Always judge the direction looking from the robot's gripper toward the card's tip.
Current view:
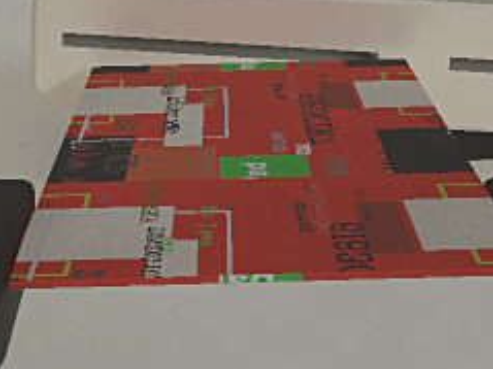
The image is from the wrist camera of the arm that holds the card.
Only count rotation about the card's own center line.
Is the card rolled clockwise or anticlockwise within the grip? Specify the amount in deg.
2 deg anticlockwise
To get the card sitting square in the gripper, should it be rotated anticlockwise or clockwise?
clockwise
